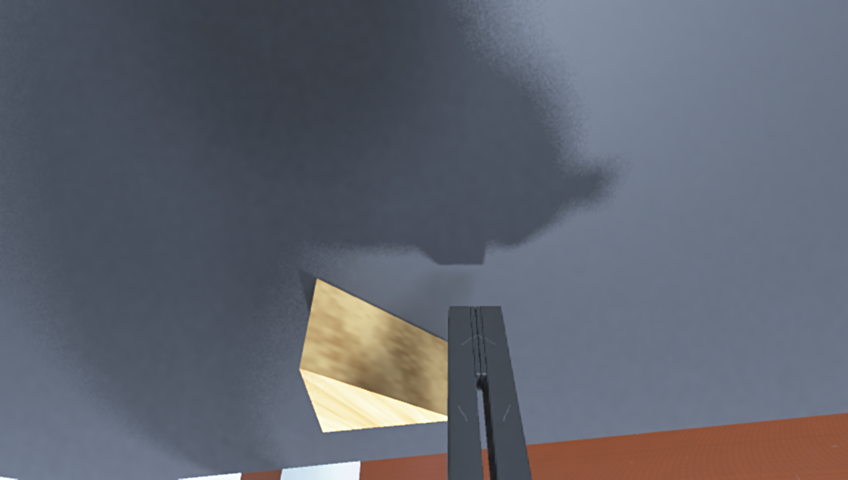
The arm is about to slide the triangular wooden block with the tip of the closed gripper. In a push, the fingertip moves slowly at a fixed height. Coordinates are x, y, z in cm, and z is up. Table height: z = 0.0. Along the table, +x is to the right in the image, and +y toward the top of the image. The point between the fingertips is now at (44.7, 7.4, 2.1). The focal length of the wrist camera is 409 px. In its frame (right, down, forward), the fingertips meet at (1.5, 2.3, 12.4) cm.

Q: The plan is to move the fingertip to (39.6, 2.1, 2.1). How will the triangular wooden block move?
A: It slides, and turns counterclockwise by about 50° (seen from above).
